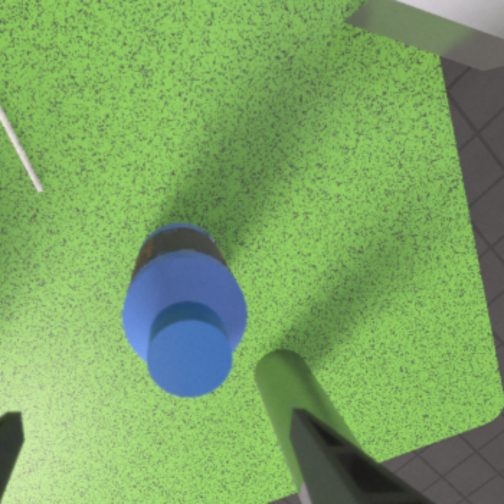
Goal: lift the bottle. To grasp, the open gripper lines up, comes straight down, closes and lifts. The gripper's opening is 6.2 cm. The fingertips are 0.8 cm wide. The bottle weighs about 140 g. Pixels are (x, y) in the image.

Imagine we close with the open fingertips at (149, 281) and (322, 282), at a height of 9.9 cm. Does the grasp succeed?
No.
